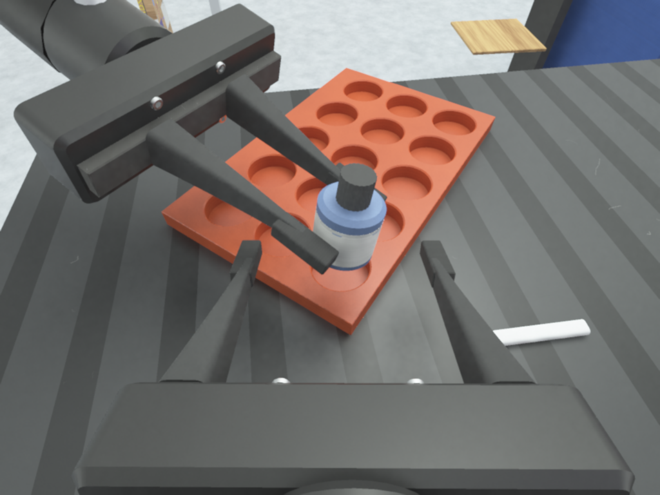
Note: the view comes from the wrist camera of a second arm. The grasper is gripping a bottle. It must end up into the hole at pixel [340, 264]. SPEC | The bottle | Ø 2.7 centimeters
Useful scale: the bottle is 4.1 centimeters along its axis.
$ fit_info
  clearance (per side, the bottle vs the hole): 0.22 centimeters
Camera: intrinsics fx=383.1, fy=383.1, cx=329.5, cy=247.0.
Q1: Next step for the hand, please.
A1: Swing the bottle's top 7.1° left and 4.7° toward the camera, pivoting on its leading end. Shift the bottle 15.4 mm away from the camera. Then slide it straight in.
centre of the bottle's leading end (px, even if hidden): [341, 249]
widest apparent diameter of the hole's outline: 59 px
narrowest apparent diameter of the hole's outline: 48 px
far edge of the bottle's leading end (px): [342, 231]
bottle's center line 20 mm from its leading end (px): [349, 216]
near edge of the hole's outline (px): [339, 290]
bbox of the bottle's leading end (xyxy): [315, 230, 367, 270]
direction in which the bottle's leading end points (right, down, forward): [-0.13, 0.67, 0.73]
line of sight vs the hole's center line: 35.4°
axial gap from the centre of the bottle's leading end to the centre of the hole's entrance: 33.3 mm
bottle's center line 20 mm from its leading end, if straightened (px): [342, 218]
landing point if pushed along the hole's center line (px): [339, 289]
